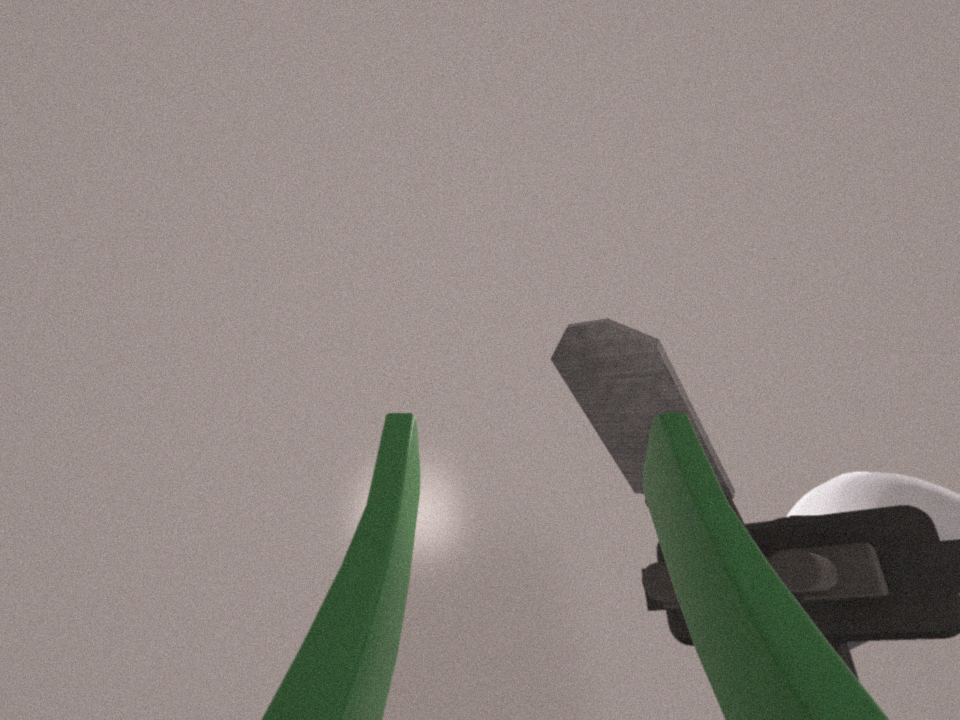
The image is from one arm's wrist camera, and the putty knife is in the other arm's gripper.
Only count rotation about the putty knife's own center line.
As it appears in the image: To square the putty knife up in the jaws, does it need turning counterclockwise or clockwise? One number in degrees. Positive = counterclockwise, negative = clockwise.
14

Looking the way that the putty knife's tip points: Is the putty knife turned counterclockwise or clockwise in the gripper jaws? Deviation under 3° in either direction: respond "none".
counterclockwise

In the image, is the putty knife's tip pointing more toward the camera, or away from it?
toward
